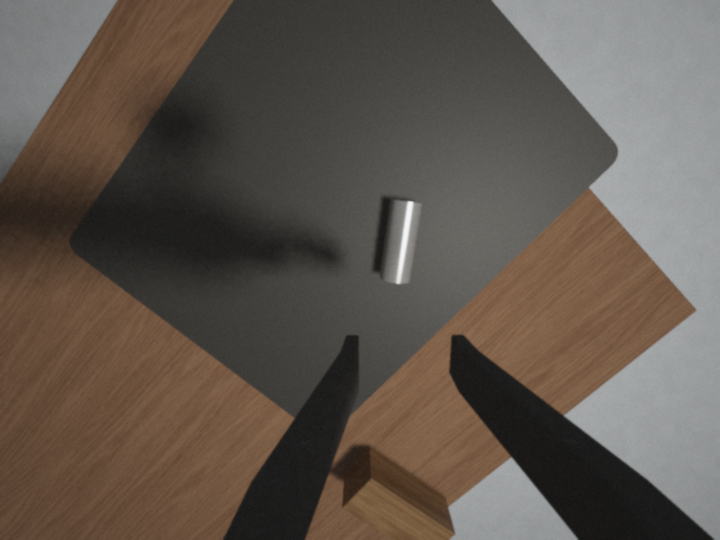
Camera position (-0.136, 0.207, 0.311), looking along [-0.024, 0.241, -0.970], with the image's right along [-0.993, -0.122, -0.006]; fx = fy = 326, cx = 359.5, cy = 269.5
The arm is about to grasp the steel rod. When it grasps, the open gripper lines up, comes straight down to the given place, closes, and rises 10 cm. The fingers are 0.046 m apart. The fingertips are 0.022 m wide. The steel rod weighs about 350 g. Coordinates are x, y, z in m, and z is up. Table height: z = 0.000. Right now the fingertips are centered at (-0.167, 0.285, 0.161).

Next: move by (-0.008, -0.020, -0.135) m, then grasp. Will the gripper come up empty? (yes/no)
yes
